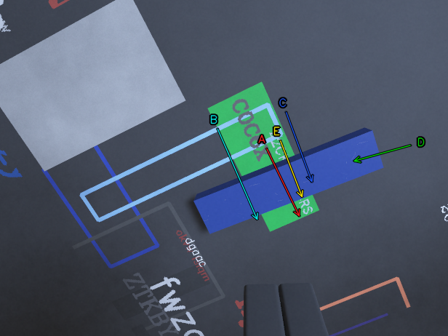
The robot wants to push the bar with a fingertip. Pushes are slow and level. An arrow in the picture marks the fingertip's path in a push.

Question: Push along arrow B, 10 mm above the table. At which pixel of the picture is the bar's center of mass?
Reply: [286, 181]

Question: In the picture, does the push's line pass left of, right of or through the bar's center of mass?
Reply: Left of it

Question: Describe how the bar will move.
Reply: It slides, and turns counterclockwise by about 30° (seen from above).
